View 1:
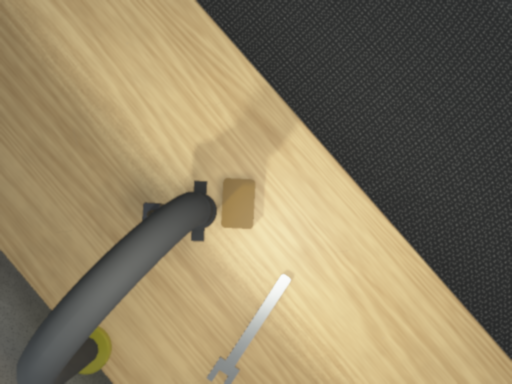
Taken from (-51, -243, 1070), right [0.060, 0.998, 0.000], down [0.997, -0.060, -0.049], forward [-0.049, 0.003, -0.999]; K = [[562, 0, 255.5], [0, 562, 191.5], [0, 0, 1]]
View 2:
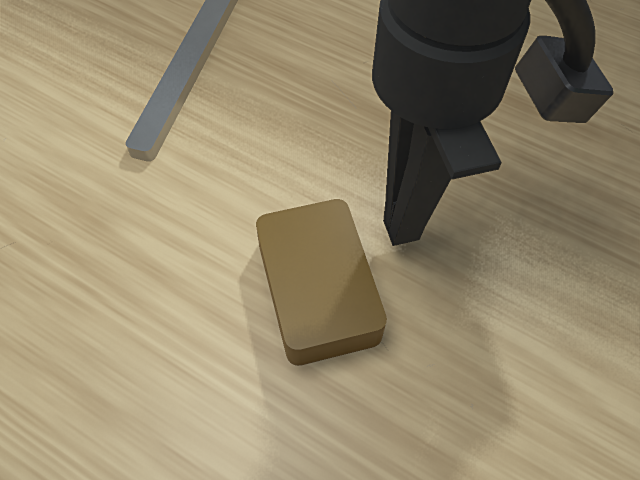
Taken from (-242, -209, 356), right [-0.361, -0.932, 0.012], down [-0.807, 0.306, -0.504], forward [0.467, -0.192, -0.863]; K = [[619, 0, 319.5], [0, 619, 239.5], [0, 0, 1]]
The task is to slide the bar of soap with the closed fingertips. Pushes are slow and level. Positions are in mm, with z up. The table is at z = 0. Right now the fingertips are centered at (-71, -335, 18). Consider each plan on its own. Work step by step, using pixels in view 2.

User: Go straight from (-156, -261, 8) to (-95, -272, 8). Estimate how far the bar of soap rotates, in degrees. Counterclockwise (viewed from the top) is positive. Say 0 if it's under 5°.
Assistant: Center of mass: (318, 279)
Path: (343, 398) to (321, 300)
The line of the push goes through the center of mass.
That leaves almost no lever to turn it.
Answer: 0

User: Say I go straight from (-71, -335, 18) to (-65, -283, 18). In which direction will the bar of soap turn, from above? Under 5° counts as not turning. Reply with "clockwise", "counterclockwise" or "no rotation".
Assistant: Center of mass: (318, 279)
Path: (401, 230) to (322, 247)
Looking along the push, its line passes 19 mm right of the center of mass.
Pushing on the right turns it counterclockwise.
Answer: counterclockwise
